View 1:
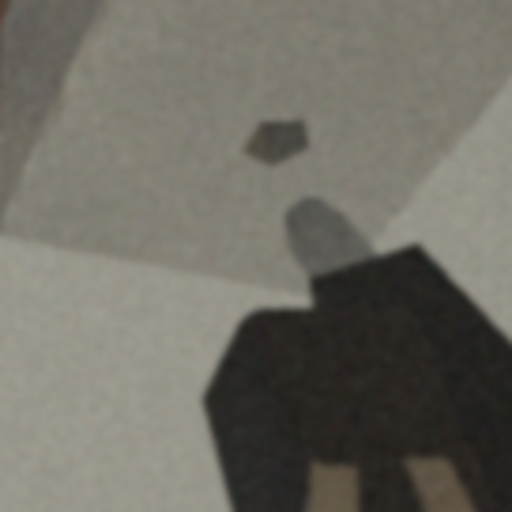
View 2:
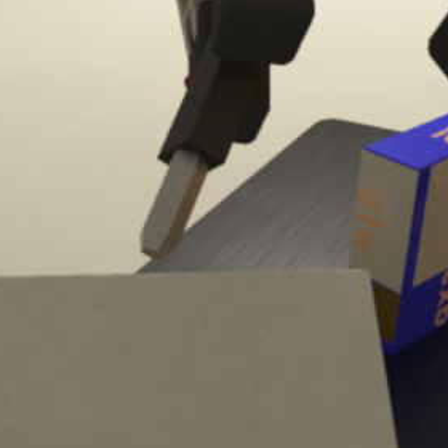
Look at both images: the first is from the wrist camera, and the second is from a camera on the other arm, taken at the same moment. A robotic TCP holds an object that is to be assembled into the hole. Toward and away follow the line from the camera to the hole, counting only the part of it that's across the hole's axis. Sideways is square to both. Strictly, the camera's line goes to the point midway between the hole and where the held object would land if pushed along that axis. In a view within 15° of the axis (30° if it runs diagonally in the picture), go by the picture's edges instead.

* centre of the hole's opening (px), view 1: [277, 142]
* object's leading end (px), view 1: [301, 213]
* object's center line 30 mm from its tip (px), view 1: [479, 428]
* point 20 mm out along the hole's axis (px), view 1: [300, 327]
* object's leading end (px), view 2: [151, 253]
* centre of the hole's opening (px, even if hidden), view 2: [140, 331]
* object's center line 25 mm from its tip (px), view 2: [224, 78]
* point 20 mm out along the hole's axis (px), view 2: [138, 176]
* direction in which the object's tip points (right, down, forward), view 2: [-0.36, 0.85, -0.37]
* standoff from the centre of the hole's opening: 9 mm
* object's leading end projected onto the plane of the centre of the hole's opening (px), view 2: [152, 329]
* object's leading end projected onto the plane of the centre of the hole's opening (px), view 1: [291, 132]
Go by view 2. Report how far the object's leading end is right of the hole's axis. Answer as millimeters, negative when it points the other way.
1
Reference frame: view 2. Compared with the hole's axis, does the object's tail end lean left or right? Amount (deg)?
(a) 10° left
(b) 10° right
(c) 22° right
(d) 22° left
c
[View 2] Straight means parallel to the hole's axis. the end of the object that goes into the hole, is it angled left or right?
left
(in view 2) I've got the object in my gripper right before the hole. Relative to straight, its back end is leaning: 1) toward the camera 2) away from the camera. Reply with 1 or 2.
1
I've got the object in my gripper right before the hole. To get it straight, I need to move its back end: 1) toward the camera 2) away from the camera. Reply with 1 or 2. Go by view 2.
2
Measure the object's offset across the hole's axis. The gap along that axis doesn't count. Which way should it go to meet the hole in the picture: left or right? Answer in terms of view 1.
Left
